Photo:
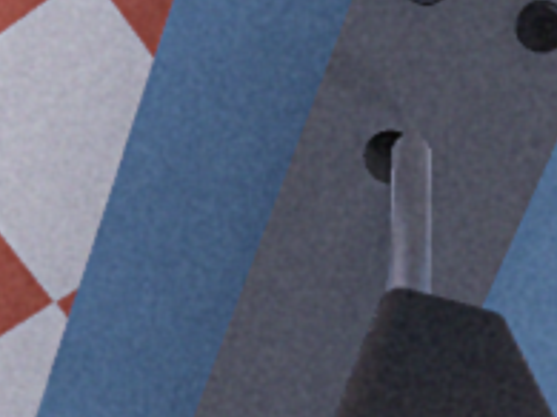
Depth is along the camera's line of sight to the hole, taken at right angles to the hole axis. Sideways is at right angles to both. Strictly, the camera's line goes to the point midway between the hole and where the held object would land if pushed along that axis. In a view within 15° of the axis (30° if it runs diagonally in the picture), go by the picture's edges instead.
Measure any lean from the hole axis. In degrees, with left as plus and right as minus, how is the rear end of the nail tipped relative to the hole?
-9°

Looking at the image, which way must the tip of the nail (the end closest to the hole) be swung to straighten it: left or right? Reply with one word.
right

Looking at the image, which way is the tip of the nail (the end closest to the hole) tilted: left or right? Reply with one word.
left

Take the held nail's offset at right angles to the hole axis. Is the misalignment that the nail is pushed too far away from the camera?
No

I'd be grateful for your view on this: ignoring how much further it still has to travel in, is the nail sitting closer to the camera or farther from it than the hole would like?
closer

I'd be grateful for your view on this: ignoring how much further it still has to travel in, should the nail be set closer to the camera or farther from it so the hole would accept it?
farther

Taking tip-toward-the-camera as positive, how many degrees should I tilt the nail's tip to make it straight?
-3 degrees

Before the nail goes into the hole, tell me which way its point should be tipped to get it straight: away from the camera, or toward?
Away
